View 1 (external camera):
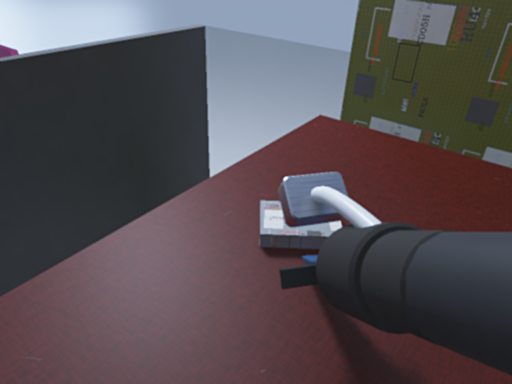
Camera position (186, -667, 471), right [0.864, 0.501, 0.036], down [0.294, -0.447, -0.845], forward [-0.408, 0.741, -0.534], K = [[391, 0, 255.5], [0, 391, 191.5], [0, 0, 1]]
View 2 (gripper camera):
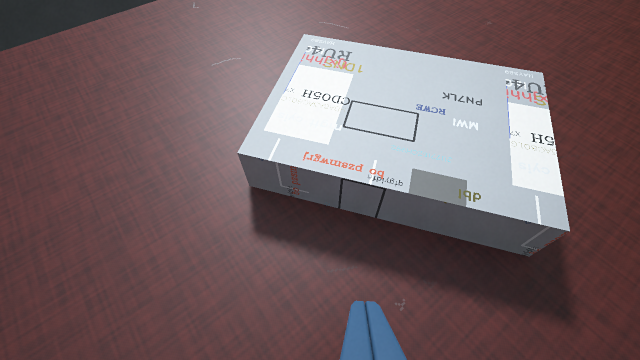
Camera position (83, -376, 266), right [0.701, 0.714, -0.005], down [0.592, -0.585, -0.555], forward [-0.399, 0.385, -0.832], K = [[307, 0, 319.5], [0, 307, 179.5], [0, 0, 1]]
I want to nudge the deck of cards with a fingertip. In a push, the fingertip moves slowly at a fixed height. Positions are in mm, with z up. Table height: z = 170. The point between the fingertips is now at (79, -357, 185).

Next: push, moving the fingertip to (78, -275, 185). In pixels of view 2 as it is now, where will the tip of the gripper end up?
(513, 133)

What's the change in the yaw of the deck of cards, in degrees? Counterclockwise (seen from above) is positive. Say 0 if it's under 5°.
35
